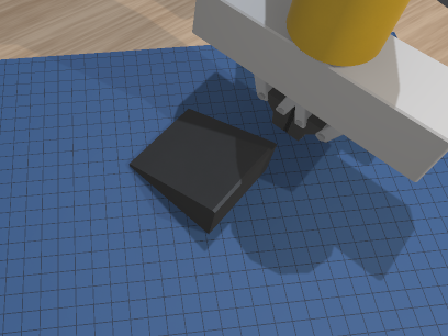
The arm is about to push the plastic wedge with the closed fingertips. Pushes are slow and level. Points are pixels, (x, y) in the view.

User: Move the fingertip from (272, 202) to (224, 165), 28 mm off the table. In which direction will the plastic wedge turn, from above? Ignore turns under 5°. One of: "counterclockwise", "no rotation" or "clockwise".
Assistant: no rotation
